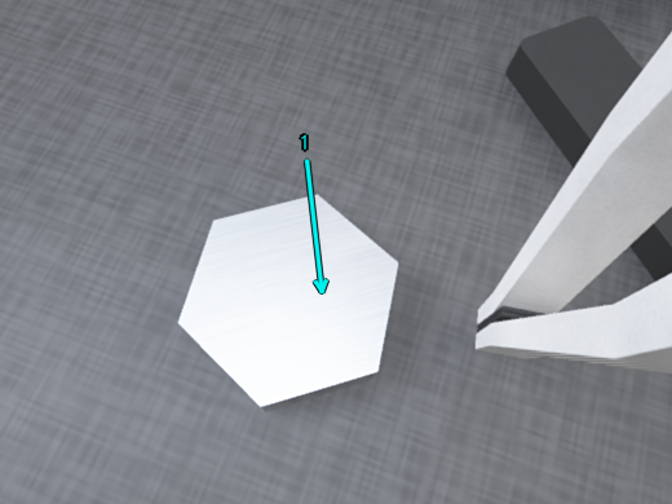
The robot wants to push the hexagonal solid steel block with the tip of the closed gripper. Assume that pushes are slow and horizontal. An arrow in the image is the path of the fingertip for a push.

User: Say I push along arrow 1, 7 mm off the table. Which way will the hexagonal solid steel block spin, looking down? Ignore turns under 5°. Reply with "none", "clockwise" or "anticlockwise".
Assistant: clockwise
